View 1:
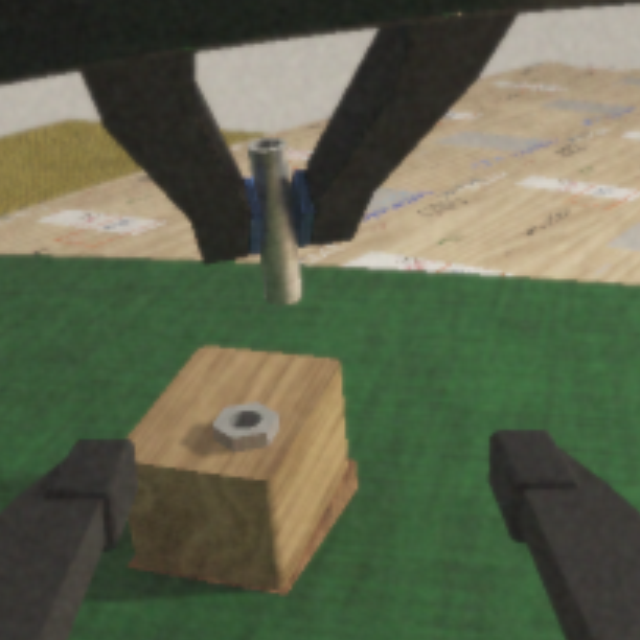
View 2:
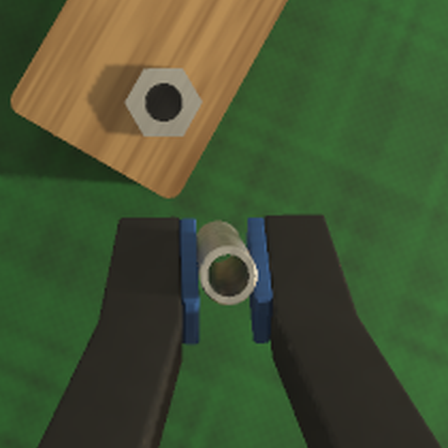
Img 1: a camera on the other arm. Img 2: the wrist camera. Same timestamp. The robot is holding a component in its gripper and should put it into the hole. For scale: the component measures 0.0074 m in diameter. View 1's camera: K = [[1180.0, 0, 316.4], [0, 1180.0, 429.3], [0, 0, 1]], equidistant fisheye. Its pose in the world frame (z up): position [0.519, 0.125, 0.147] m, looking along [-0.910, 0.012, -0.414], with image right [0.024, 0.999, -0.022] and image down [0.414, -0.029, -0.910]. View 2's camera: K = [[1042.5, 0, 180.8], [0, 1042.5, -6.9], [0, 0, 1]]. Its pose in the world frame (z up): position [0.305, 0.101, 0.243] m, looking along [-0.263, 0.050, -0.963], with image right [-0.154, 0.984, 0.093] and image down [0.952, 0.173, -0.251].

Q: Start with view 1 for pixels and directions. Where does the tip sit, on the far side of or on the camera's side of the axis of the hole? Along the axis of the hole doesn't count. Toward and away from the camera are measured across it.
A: Camera's side
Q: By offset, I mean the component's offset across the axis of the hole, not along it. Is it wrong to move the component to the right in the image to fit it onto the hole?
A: Yes
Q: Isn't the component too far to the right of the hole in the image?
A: Yes
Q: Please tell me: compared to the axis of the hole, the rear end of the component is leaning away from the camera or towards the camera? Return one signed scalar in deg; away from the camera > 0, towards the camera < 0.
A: 0
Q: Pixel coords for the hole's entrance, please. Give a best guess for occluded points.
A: (245, 419)
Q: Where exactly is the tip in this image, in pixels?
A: (283, 296)
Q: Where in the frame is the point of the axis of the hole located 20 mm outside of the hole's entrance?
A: (235, 343)
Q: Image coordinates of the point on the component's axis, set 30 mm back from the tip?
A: (268, 152)
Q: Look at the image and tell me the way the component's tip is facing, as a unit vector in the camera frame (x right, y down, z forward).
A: [0.08, 0.83, 0.55]
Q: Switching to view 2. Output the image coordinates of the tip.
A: (217, 244)
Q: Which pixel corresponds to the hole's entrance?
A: (163, 102)
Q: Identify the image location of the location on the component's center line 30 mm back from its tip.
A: (227, 273)
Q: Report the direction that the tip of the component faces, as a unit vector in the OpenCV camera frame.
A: [-0.01, 0.12, 0.99]
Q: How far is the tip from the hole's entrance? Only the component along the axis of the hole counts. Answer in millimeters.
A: 41.0 mm
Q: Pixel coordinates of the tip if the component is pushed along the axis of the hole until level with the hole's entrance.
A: (207, 218)
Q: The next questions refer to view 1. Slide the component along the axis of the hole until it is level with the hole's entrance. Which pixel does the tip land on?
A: (300, 468)
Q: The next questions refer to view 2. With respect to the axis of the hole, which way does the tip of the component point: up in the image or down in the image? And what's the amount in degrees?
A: 0°
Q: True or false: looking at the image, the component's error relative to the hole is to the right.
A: True
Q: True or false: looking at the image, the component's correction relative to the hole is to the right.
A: False
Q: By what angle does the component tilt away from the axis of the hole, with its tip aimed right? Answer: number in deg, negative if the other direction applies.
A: 0
